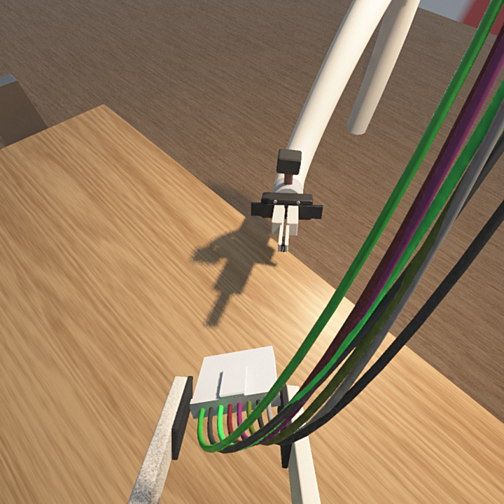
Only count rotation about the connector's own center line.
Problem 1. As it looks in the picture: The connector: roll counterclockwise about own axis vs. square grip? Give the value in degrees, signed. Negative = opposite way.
17
